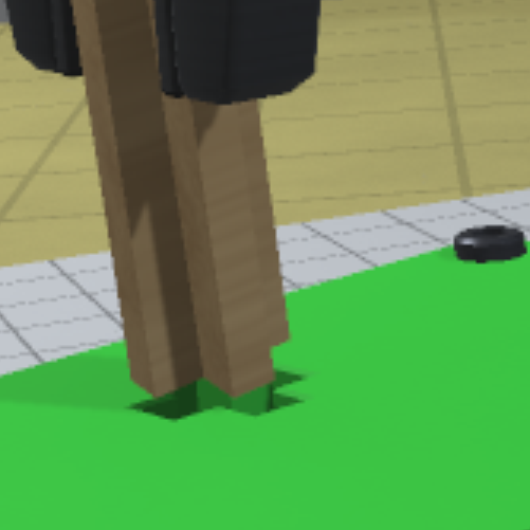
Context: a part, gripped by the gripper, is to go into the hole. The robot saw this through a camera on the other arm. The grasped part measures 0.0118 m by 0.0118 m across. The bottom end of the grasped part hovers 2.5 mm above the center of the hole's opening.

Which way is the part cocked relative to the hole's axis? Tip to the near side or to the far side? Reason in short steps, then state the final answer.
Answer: If it were straight, the part would be seen about 75° from end-on
It's seen about 62° from end-on
Its back end leans 75 - 62 = 13° to the near side, so its tip points to the far side
Final answer: Far side
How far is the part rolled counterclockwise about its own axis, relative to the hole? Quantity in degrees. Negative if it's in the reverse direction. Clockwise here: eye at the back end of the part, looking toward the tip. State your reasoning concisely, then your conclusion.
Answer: Across its tip, its midline runs from [143, 389] to [277, 331]
Matched to the hole, that would run from [150, 393] to [270, 327]
So it's rolled about 9° clockwise
Final answer: -9
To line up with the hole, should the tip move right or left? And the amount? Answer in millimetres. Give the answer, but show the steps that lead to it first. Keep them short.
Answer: Tip at [211, 359], hole at [224, 390]
Gap along the axis ≈ 2.5 mm
Pushed straight in, it lands at [214, 393]
Its miss has a component of 10.0 px left
Scale that way ≈ 13.56 px/mm
Offset = 10.0 / 13.56 = 0.7 mm
Final answer: 0.7 mm right
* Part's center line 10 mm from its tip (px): [193, 236]
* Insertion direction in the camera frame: [0.09, 1.00, 0.02]
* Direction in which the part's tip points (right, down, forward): [0.13, 0.96, 0.24]
